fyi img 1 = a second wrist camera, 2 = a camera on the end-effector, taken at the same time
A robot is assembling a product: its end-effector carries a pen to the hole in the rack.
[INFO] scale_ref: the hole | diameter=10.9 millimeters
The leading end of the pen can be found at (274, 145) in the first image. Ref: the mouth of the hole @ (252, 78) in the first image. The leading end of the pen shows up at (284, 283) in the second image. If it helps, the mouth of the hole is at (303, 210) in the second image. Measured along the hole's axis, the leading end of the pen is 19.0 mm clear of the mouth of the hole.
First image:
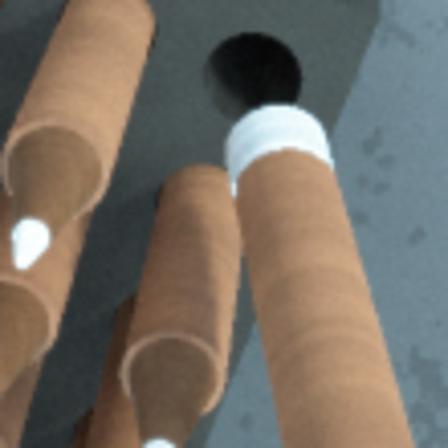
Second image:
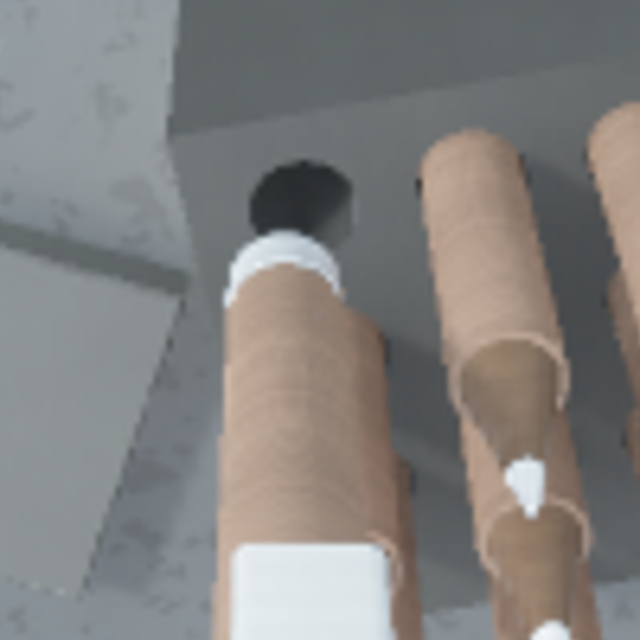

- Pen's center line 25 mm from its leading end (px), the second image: (287, 384)
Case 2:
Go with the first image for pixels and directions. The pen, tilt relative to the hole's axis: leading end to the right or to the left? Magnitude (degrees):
10° left
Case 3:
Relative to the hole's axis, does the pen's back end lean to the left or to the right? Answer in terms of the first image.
Right
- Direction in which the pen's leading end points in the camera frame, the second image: [0.02, -0.34, 0.94]
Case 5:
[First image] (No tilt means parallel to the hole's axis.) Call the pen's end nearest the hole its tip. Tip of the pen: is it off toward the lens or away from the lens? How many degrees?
Toward the lens, 5°
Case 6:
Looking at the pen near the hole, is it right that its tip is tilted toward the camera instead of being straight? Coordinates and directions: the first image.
Yes
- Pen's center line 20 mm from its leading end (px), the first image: (300, 253)
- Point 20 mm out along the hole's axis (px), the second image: (307, 313)
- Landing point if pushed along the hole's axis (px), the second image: (283, 187)
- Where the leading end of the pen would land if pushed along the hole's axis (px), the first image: (282, 75)
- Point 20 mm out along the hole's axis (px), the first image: (241, 153)
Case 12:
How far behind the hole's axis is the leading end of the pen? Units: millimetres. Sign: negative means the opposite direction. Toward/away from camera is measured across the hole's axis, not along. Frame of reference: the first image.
-1
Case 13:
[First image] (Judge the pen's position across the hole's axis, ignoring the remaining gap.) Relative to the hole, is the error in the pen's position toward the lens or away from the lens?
Toward the lens
